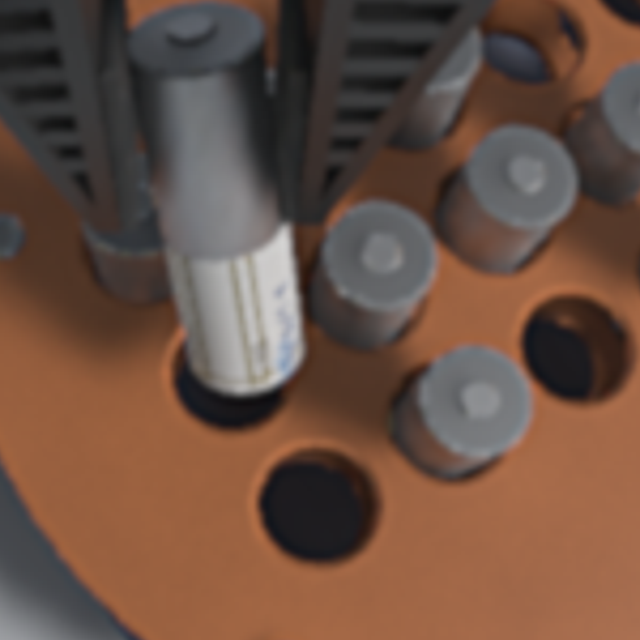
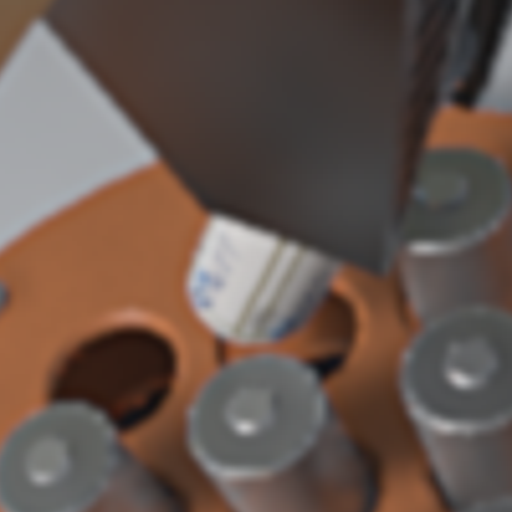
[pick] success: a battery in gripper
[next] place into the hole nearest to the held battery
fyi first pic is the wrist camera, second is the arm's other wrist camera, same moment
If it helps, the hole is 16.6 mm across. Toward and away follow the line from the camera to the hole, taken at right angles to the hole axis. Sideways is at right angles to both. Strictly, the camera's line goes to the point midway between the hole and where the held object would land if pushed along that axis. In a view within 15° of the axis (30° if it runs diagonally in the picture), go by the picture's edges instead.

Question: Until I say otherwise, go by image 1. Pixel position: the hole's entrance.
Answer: [229, 371]
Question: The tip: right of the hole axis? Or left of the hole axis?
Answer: Right
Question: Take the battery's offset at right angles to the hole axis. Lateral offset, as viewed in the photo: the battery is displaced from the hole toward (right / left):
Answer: Right
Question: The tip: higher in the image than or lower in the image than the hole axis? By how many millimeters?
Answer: Higher, 0.3 mm
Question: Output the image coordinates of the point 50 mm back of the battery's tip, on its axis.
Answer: [192, 35]
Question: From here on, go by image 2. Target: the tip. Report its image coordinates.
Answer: [252, 288]
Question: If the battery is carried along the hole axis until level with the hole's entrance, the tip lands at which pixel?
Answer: [284, 345]
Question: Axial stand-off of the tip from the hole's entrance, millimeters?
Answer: 12.5 mm
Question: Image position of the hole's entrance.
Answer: [289, 331]
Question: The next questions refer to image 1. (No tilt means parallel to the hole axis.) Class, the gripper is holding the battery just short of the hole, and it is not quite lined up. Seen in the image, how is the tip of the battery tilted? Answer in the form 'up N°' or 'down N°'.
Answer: down 30°
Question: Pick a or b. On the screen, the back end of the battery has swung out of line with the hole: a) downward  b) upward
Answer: b
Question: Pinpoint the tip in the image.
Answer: [245, 351]
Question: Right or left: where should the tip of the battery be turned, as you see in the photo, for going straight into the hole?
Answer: left
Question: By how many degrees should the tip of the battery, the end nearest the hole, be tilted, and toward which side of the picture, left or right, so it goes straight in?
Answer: 7° to the left
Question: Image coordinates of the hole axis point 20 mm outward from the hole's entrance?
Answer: [231, 341]
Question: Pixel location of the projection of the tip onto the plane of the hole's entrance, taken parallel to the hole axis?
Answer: [243, 369]
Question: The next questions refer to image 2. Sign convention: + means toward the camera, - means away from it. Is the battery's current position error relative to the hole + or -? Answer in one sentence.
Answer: The error is +.
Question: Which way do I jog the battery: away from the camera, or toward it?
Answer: away
